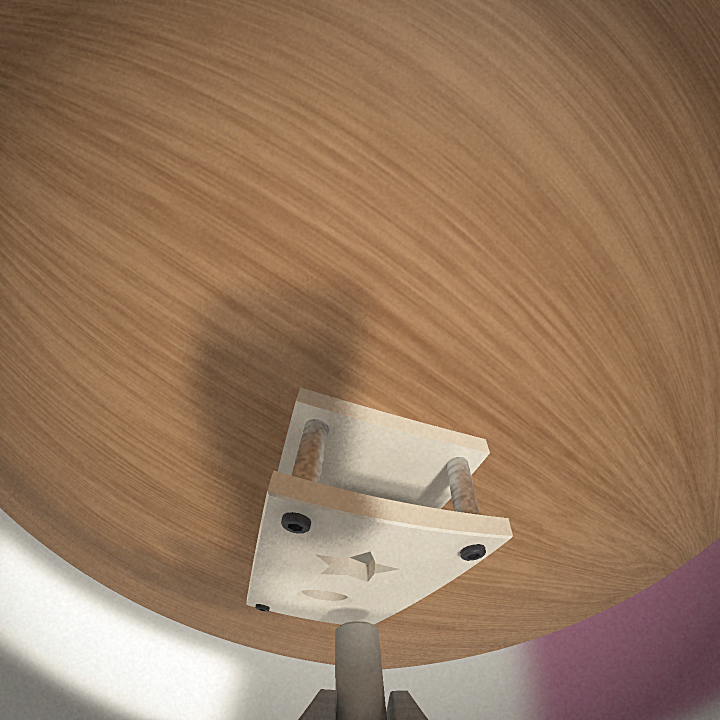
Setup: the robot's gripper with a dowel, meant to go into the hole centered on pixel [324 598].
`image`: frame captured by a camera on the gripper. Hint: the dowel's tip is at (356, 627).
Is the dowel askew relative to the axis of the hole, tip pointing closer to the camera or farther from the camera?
Farther
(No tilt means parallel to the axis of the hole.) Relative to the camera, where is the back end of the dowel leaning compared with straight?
Toward the camera
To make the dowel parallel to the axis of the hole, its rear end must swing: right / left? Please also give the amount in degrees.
Left, 5°
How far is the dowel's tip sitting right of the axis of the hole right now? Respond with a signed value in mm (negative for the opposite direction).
9
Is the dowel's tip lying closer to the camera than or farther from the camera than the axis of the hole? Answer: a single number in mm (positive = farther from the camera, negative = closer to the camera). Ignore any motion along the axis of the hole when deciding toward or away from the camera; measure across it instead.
7
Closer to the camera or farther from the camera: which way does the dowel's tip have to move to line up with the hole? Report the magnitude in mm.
Closer, 7 mm
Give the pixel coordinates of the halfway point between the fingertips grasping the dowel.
(362, 703)
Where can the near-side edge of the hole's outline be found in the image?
(323, 592)
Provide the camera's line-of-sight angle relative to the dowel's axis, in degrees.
67°
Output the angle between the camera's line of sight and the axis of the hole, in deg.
74°
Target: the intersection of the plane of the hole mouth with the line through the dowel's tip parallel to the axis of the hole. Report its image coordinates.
(357, 608)
